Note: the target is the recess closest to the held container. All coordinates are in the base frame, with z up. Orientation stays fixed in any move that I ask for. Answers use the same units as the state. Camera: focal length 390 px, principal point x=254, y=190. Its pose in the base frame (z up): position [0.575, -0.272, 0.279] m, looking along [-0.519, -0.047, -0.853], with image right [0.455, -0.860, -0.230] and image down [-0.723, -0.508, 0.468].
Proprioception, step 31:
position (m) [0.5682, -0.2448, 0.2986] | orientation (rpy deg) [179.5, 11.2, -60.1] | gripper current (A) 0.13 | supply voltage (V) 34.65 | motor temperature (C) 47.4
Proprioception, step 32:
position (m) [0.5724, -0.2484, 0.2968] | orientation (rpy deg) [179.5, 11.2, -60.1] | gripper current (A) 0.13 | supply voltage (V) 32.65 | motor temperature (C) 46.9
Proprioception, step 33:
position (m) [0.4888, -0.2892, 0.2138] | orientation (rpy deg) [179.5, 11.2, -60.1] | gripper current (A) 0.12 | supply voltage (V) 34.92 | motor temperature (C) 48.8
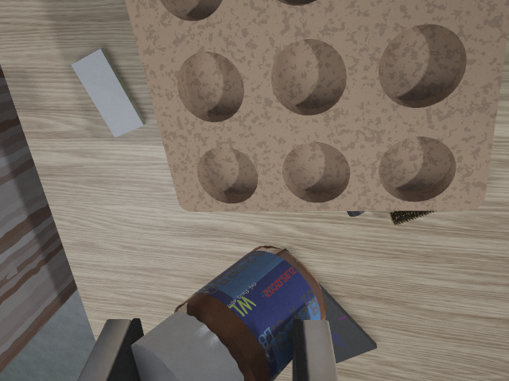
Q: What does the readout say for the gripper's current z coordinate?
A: 0.2138 m
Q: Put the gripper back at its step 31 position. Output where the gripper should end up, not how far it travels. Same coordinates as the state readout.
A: [0.5682, -0.2448, 0.2986]
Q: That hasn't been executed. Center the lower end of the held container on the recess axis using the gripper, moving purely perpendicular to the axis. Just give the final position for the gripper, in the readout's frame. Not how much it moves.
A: [0.4844, -0.2919, 0.2138]
